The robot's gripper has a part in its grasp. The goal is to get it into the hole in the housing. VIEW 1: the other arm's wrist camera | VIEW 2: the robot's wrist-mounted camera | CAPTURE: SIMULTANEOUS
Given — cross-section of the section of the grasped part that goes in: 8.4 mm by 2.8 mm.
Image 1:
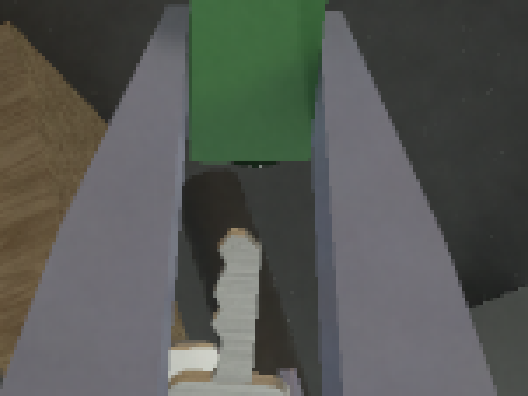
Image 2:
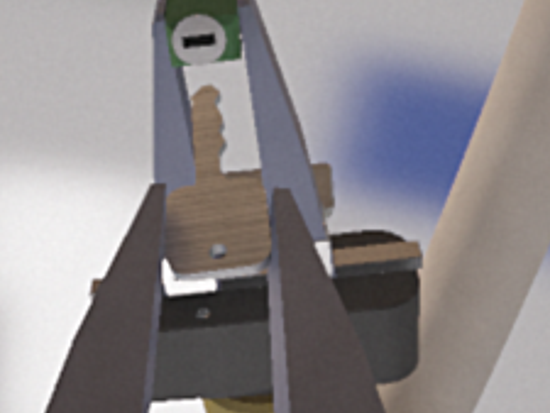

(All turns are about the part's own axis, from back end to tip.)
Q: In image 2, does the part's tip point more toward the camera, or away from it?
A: away
